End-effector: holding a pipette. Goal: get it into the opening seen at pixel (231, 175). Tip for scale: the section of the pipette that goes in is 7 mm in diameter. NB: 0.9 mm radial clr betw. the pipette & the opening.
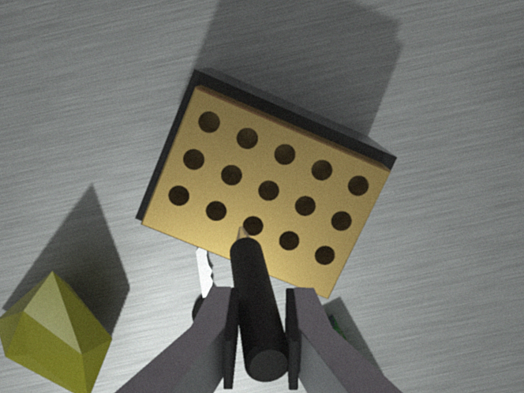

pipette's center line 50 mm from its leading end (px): [259, 322]
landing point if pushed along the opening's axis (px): [246, 190]

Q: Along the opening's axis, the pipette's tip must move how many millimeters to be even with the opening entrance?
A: Unclear from nearly end-on: roughly 38 to 60 mm. A look from the side would settle it.

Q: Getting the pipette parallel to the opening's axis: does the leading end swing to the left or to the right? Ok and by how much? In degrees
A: right, 8 degrees

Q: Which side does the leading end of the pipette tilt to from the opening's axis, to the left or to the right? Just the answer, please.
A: left
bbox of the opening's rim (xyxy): [220, 164, 242, 185]

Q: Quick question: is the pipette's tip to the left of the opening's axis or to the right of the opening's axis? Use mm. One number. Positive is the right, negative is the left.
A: 6.2

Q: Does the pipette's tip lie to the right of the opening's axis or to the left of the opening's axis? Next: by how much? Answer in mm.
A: right, 6.2 mm

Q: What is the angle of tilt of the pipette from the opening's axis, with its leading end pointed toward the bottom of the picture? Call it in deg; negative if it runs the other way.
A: -6

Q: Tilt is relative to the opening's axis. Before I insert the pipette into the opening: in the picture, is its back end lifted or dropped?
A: Dropped
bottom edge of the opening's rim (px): [231, 185]
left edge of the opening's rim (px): [220, 175]
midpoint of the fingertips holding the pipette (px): [262, 308]

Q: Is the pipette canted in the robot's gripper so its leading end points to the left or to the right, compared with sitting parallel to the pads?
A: left
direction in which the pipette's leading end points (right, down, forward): [-0.15, -0.29, 0.95]
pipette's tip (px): [241, 228]

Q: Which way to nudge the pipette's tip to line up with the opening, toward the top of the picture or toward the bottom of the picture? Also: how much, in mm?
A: up, 6.7 mm

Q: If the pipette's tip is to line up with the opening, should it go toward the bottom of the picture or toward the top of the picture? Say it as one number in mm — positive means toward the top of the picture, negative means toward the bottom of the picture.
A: 6.7
